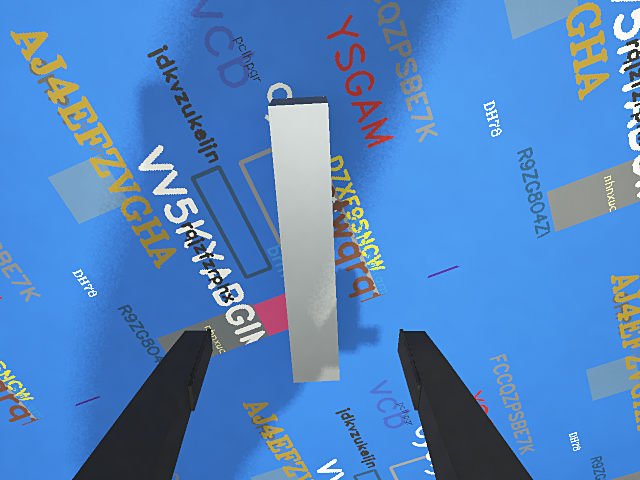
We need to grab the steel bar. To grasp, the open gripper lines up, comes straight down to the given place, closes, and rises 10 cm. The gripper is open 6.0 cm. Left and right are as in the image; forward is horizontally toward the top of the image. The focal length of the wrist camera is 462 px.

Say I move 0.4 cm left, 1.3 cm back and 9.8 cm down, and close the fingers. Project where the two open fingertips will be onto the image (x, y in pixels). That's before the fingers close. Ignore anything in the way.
(241, 249) and (355, 250)

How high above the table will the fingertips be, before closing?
0.8 cm

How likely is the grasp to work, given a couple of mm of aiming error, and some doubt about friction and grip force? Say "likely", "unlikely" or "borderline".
likely
